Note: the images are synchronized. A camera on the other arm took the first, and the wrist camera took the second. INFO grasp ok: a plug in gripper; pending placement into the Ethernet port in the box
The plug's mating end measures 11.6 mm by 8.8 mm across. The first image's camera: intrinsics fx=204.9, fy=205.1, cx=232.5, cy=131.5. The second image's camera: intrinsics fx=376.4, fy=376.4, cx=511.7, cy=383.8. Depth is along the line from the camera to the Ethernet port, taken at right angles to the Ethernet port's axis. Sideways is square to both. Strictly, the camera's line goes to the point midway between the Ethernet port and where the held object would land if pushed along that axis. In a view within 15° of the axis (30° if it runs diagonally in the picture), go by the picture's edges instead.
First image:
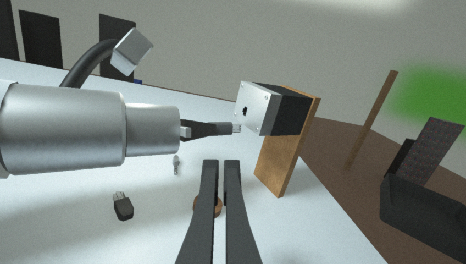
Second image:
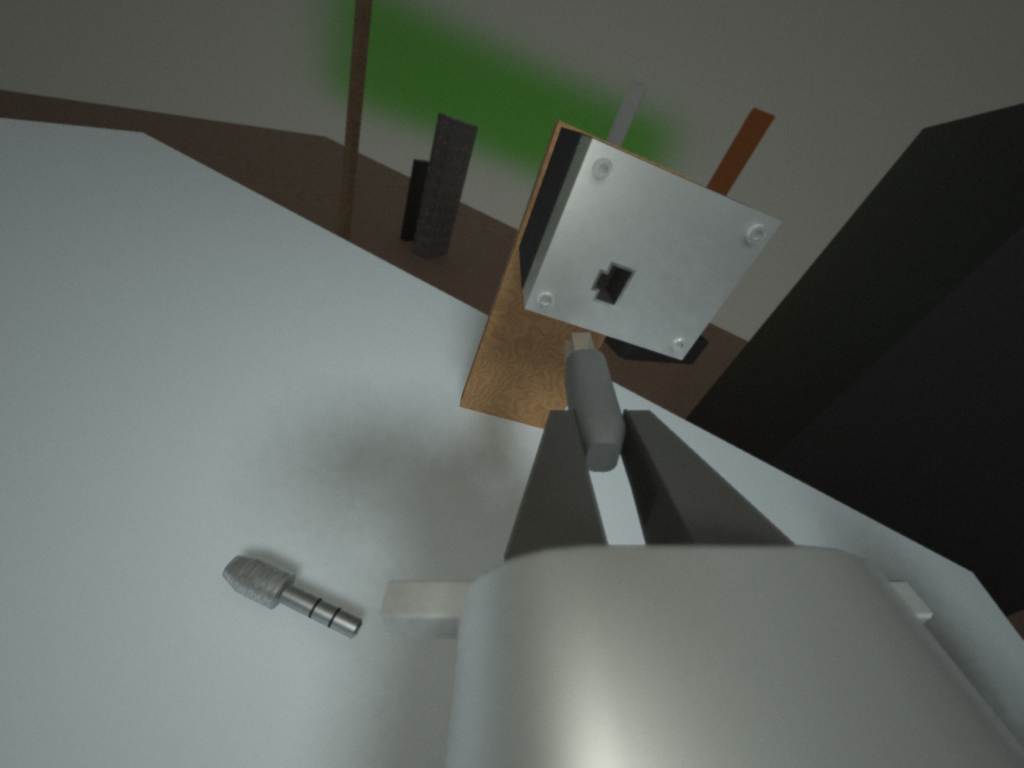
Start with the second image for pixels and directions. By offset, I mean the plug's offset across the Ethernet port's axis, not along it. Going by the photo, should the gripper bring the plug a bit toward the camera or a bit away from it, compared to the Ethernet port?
A bit toward the camera, 16.0 mm.
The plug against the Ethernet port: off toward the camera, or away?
away
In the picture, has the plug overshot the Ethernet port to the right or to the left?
It has overshot to the left.
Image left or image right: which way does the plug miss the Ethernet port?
Image left
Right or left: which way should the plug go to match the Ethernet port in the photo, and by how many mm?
Right, 18.3 mm
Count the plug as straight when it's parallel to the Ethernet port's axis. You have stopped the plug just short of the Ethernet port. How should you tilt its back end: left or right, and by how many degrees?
Right, 3°
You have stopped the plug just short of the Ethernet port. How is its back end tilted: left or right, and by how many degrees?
Left, 3°
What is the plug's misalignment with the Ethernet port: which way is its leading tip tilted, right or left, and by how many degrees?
Right, 3 degrees
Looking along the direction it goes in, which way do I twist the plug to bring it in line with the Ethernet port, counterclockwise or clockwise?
Twist it 19° clockwise.
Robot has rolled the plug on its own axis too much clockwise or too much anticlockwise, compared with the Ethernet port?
anticlockwise
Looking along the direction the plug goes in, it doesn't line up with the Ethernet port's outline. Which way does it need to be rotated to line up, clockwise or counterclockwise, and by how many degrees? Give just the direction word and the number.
clockwise 19
